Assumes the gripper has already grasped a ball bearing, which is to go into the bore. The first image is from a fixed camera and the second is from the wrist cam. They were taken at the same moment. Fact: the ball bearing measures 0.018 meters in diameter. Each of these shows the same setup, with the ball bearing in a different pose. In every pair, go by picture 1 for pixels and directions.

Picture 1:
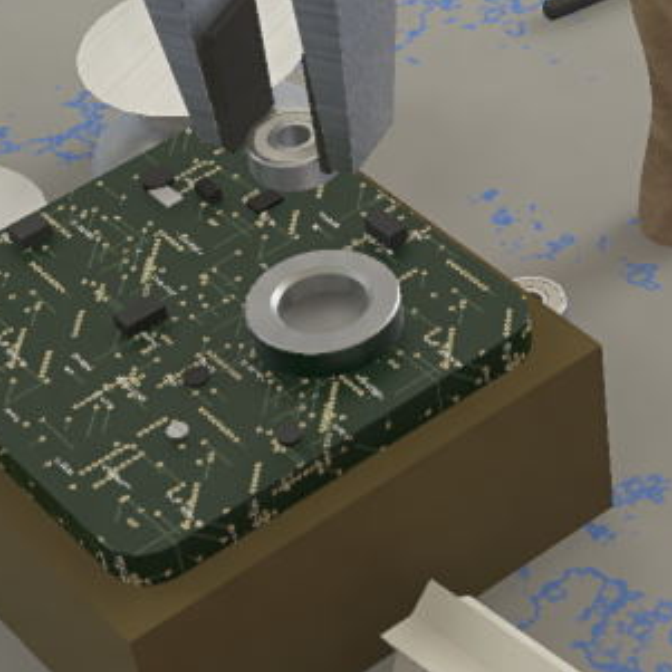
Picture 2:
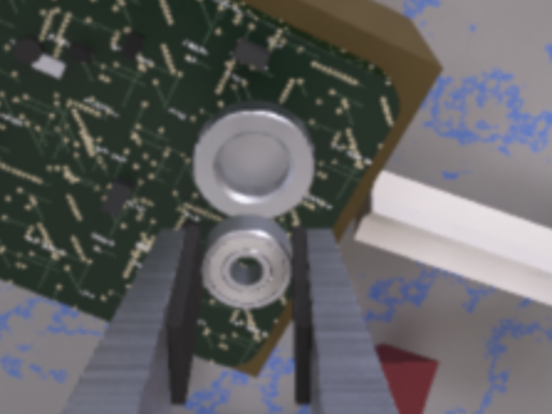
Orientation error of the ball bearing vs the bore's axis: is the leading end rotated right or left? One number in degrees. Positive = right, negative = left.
0
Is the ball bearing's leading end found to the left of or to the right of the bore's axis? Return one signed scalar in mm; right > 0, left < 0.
0.0
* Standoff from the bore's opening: 34.1 mm

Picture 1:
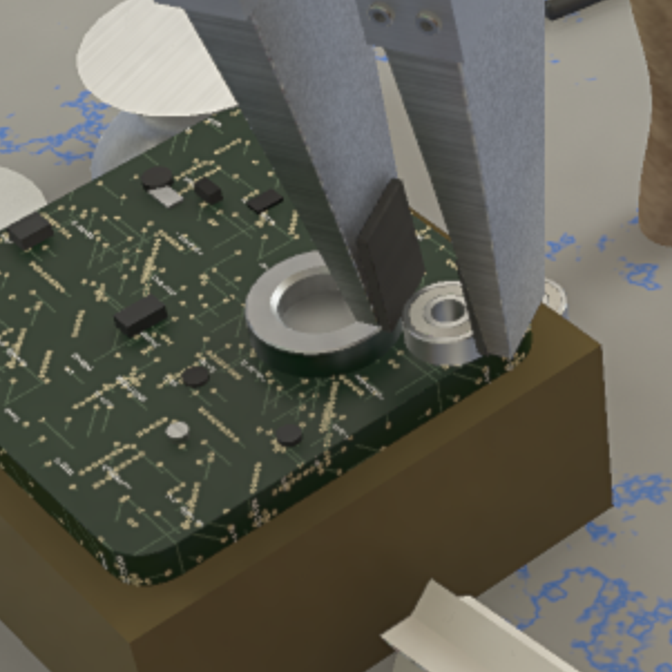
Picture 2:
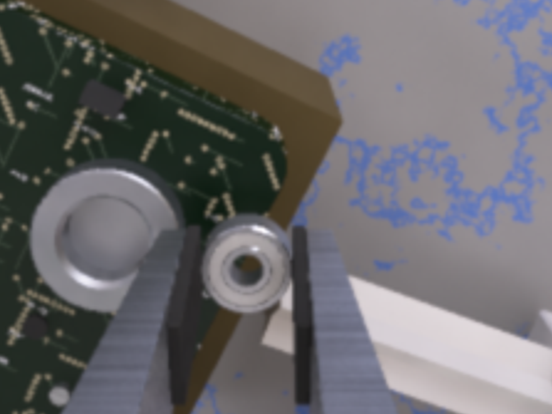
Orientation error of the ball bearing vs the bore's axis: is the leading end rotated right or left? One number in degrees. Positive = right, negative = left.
0
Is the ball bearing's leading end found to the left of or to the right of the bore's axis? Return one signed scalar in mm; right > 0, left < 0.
23.9
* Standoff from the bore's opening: 1.1 mm

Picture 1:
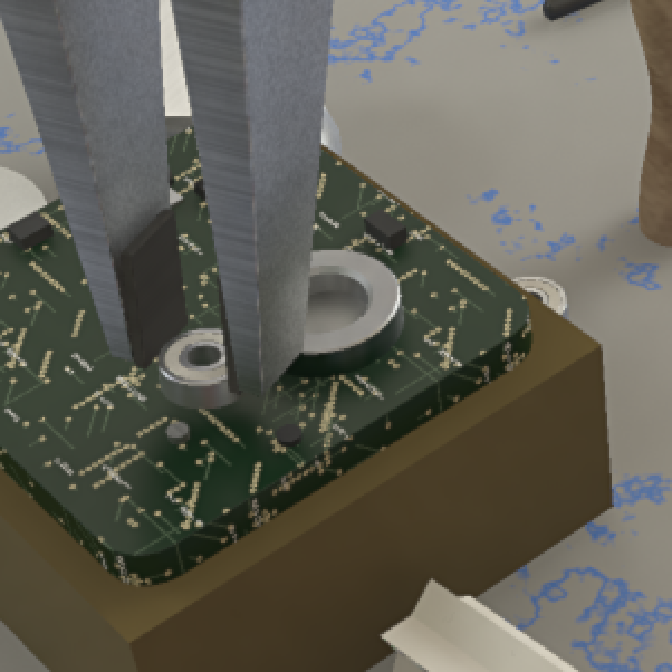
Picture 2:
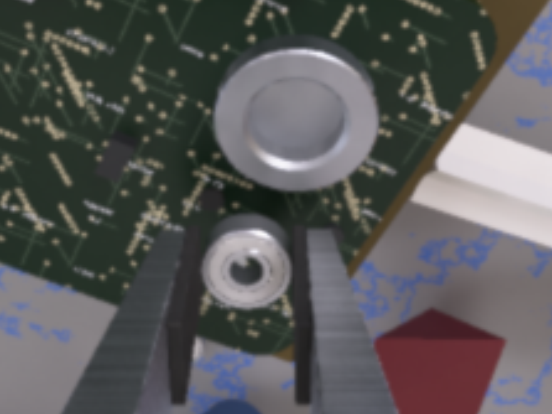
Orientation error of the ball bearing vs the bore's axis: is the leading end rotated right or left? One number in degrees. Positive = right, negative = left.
-5
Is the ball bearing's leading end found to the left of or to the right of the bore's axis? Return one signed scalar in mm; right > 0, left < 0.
-25.0
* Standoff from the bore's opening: 1.2 mm

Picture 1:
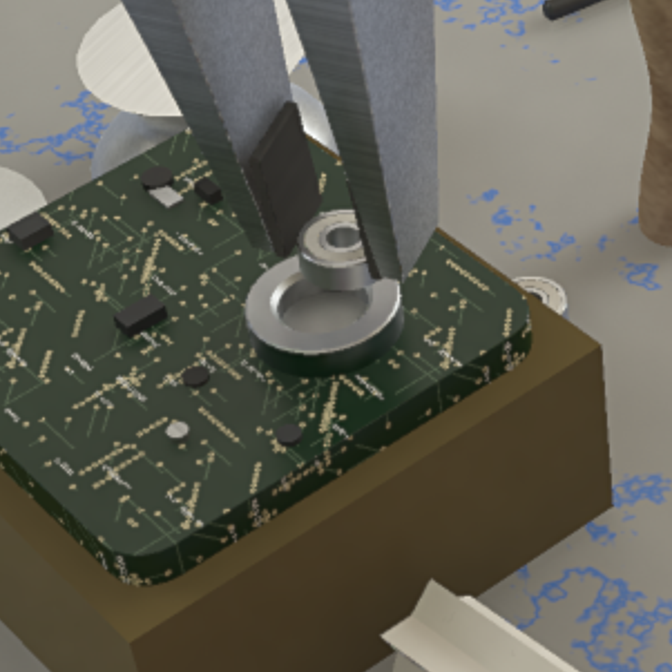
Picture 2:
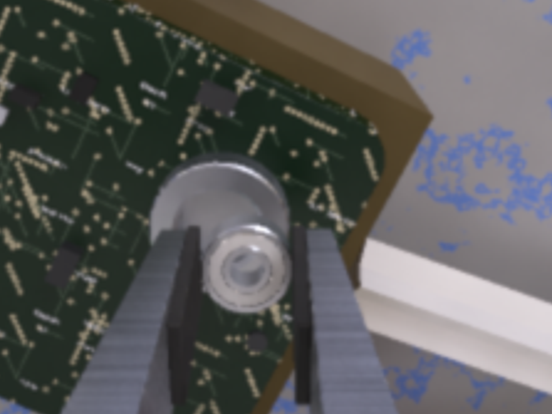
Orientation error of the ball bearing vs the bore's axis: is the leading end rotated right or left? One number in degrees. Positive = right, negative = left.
-3
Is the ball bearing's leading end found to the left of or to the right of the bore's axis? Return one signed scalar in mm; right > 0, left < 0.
5.8
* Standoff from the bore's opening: 11.3 mm

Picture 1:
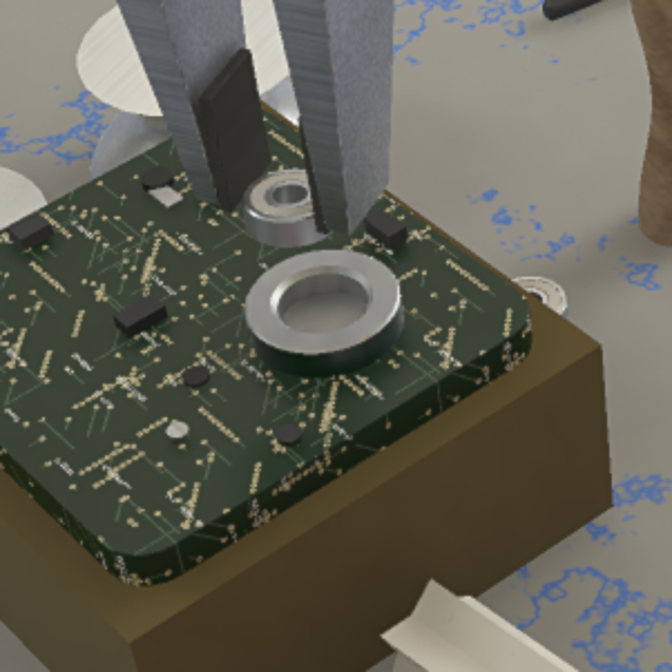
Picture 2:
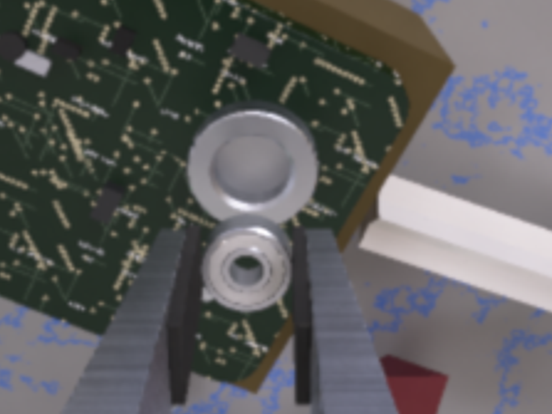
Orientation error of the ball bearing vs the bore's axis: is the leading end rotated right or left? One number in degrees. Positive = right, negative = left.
-3
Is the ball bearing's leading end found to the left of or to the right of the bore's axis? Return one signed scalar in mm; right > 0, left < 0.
-2.8
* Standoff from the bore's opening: 23.8 mm
